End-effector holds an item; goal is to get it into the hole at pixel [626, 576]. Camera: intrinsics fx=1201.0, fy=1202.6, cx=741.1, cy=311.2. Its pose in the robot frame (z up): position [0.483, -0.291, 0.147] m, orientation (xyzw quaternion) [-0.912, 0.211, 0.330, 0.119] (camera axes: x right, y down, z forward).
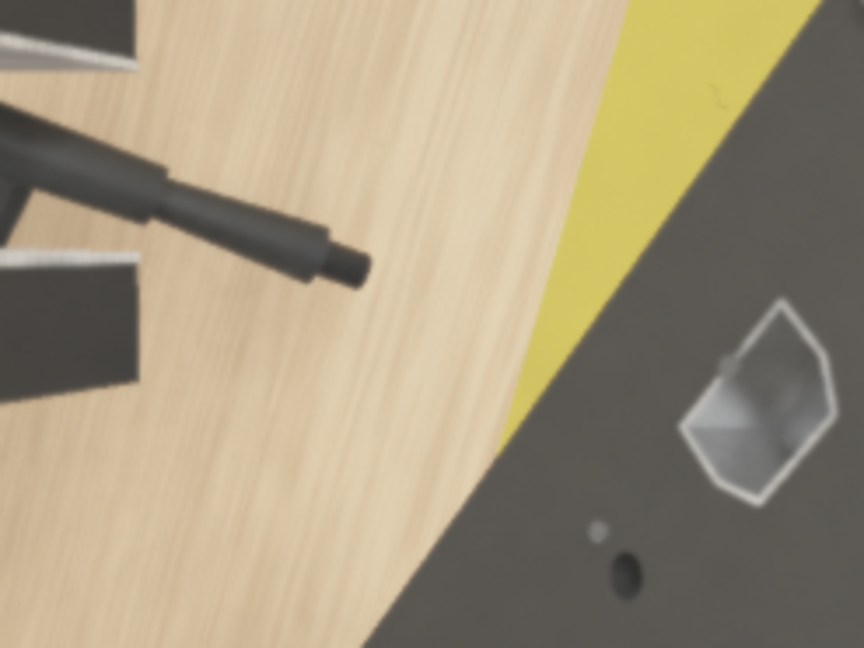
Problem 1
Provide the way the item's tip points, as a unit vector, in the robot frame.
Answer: [0.05, -0.30, -0.95]
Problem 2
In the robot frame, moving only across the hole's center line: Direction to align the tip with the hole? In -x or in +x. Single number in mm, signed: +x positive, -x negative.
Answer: 9.7
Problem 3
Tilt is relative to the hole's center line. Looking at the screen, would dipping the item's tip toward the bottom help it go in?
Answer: No
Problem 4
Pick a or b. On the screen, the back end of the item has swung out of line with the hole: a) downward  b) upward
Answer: b
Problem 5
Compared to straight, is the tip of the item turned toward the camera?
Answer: Yes
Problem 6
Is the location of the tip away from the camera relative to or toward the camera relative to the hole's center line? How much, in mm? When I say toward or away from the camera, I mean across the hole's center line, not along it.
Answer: Away, 23.1 mm
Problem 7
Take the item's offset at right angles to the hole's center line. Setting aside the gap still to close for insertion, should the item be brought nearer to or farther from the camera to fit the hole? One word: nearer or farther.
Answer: nearer
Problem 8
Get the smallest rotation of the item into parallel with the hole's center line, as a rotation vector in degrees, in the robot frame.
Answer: [18, 3, 0]
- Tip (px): (363,272)
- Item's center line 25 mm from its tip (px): (77,168)
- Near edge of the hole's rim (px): (642,578)
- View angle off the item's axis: 71 degrees
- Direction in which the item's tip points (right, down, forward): [0.75, 0.32, 0.58]
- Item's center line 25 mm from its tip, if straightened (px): (76,239)
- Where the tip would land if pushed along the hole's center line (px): (473,285)
